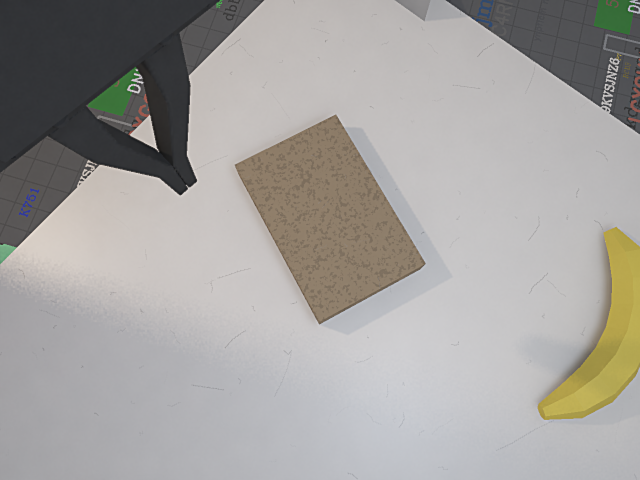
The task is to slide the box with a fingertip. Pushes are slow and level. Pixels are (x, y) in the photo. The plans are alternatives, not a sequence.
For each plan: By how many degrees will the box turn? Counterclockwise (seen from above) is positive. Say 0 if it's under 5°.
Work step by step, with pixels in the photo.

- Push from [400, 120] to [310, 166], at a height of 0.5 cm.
Center of mass: [327, 217]
Looking along the push, its line passes 4.3 cm right of the center of mass.
Pushing on the right turns it counterclockwise.
Answer: 23

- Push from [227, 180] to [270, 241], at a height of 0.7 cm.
Center of mass: [327, 217]
Looking along the push, its line passes 4.4 cm right of the center of mass.
The fingertip meets that side 83° from head-on, so it slides along it, and the force ends up near the center of mass.
Answer: 0

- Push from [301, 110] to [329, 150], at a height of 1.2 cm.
Center of mass: [327, 217]
Looking along the push, its line passes 2.9 cm left of the center of mass.
Pushing on the left turns it clockwise.
Answer: -7

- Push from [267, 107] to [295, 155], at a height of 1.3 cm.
Center of mass: [327, 217]
Looking along the push, its line passes 0.1 cm left of the center of mass.
That leaves almost no lever to turn it.
Answer: 0

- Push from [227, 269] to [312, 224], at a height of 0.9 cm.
Center of mass: [327, 217]
The line of the push goes through the center of mass.
That leaves almost no lever to turn it.
Answer: 0
